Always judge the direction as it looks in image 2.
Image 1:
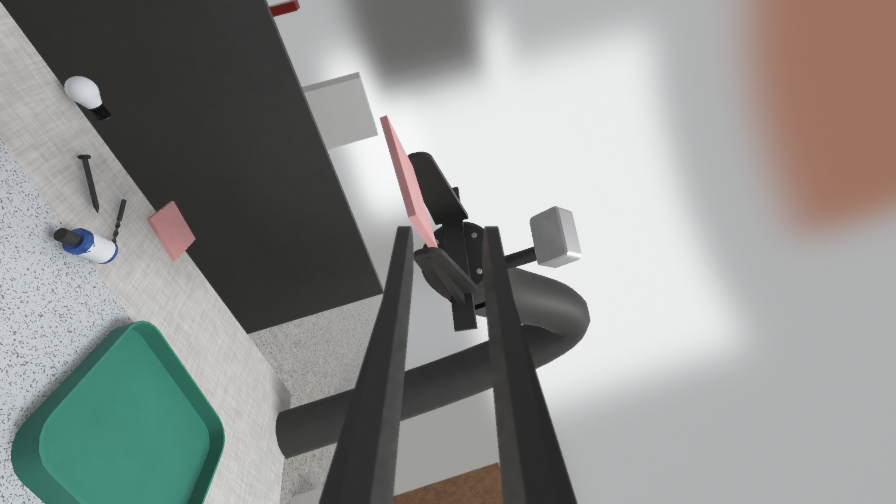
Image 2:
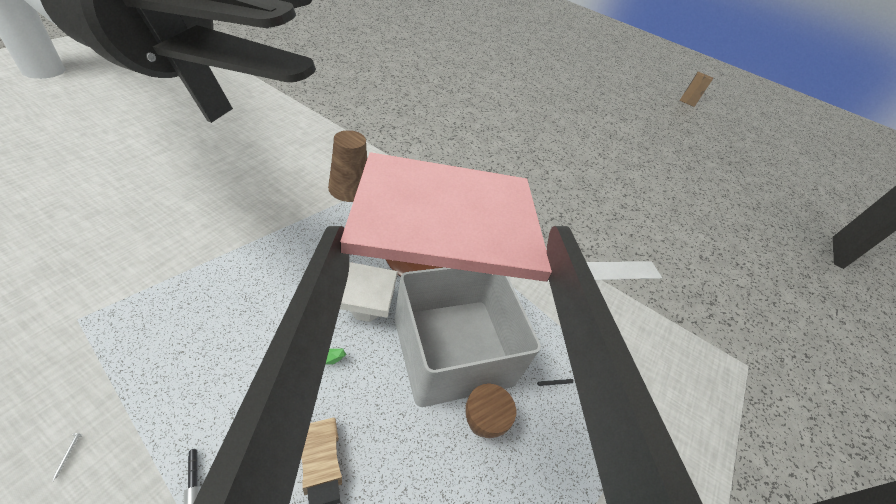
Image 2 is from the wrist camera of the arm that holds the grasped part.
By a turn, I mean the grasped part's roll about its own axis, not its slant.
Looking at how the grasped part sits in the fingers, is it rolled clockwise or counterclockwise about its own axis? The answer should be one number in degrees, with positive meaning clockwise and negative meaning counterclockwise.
+10
